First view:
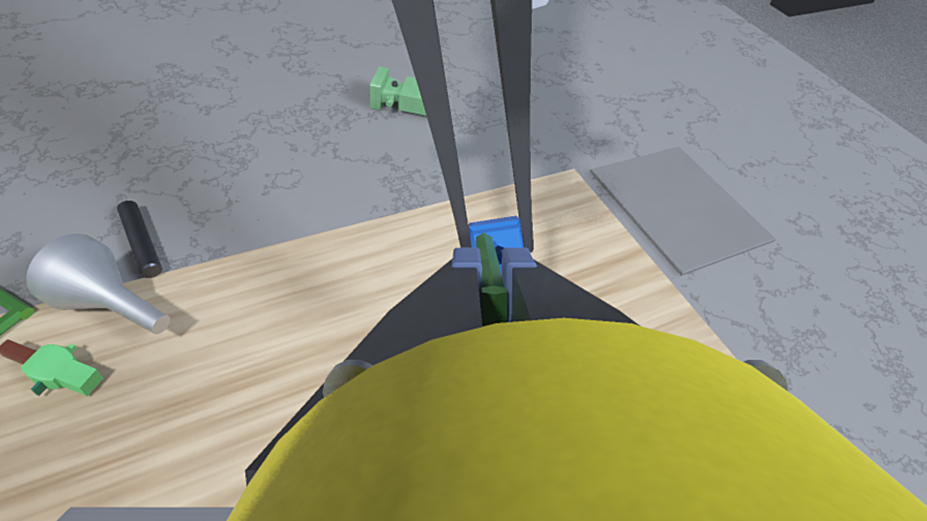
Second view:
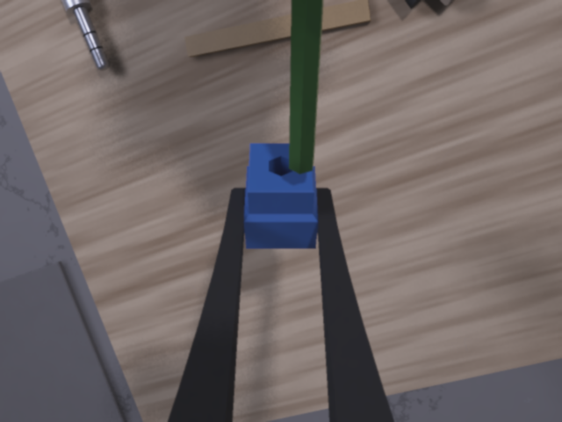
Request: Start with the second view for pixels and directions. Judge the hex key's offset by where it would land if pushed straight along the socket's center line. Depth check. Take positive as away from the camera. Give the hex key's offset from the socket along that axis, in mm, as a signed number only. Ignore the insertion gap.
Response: -7.7

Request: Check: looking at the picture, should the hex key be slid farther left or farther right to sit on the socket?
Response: Farther left

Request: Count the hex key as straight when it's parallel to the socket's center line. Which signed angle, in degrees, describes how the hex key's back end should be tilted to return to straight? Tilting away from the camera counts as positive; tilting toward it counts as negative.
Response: -2°

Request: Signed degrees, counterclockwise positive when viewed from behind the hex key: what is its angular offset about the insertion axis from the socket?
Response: -9
